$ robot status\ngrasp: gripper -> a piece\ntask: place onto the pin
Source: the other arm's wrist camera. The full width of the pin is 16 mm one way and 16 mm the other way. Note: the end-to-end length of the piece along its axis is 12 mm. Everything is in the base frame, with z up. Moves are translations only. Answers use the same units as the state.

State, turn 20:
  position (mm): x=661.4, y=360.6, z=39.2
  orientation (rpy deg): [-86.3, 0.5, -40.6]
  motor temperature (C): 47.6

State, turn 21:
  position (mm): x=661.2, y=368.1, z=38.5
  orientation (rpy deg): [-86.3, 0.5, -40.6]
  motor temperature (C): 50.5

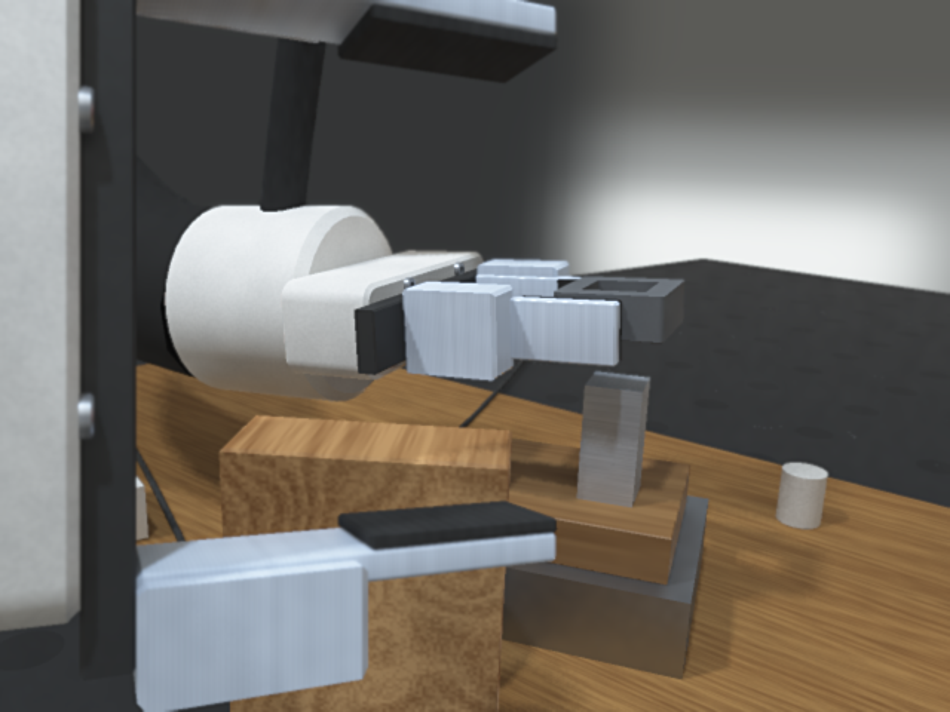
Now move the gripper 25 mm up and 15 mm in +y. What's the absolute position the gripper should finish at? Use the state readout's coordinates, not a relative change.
x=661.2, y=383.1, z=63.5
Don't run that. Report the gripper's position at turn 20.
x=661.4, y=360.6, z=39.2
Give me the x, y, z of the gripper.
x=661.2, y=368.1, z=38.5
